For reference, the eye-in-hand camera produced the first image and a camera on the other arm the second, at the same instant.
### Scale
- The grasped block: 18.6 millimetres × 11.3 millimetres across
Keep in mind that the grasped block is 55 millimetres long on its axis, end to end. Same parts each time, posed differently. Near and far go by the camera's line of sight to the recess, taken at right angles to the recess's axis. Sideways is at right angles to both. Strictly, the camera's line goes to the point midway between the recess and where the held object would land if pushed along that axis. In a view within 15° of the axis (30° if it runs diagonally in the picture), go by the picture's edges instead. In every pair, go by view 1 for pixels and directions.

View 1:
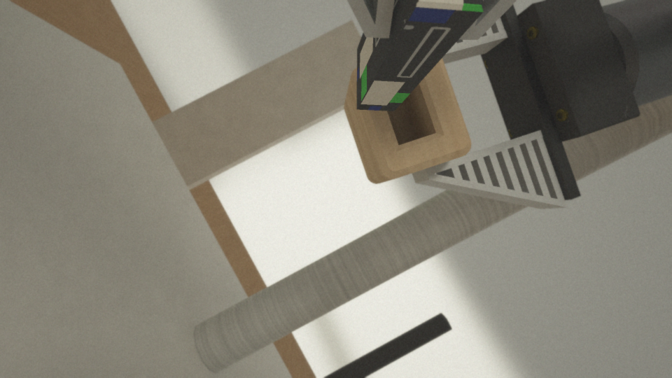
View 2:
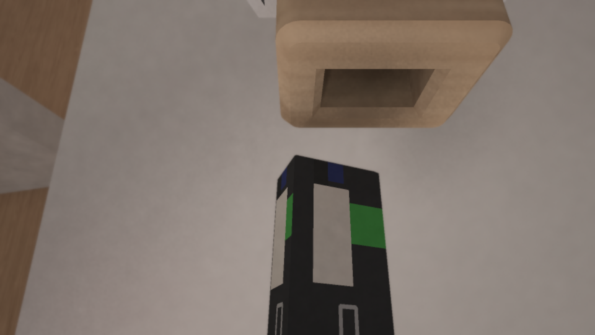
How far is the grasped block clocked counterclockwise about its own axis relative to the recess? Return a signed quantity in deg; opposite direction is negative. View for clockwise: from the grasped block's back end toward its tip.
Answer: -20

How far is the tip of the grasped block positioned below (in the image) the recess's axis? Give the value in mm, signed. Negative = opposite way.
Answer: -5.3

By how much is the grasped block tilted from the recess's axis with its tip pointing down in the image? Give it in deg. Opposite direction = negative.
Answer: +3

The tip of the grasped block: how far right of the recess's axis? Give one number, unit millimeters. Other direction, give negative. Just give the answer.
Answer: -12.8
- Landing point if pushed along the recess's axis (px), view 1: (369, 92)

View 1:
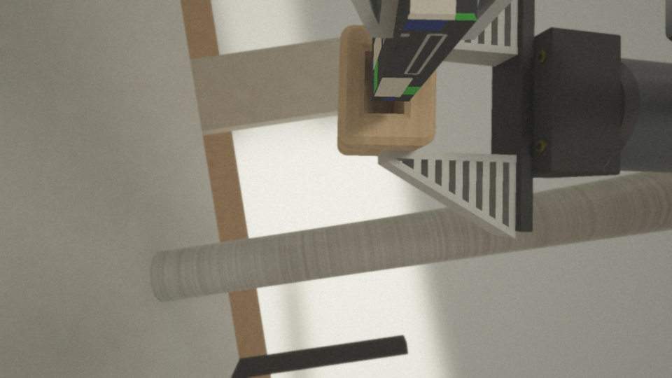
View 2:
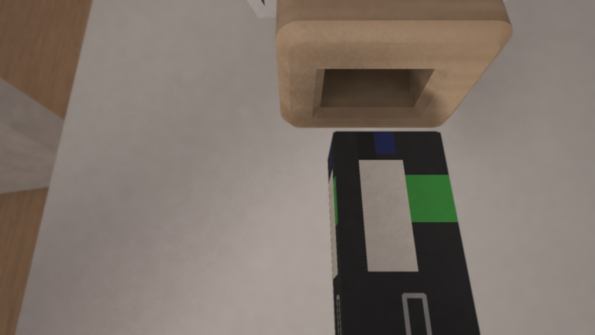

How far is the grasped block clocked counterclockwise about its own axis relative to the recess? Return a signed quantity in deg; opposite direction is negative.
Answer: 0

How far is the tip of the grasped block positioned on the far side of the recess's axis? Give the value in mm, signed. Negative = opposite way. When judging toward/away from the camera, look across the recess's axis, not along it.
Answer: 0.0

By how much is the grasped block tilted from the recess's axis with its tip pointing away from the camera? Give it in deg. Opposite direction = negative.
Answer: 0

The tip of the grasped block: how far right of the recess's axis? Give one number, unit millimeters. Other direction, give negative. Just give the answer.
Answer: 0.0
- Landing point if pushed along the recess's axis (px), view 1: (385, 81)
